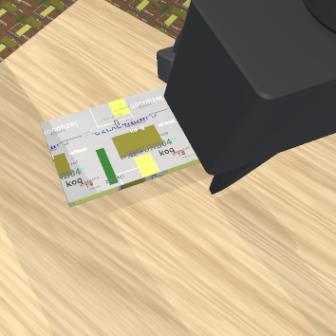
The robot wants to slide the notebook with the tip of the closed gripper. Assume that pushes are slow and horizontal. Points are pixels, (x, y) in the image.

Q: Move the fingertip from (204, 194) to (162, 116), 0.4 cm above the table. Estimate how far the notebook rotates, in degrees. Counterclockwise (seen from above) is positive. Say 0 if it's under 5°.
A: 33
